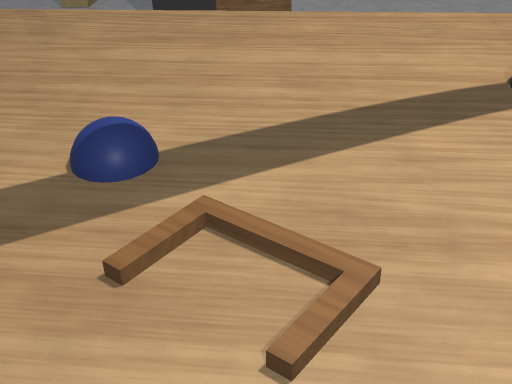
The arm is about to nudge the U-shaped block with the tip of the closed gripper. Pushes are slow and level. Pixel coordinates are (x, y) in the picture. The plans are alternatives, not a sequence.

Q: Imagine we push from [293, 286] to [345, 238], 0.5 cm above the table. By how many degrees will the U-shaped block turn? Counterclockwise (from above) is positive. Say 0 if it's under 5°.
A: 21

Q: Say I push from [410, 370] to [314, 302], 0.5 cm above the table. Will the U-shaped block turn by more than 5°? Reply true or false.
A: false

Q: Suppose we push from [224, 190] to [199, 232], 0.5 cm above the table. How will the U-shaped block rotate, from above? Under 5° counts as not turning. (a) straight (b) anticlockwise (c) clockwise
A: b
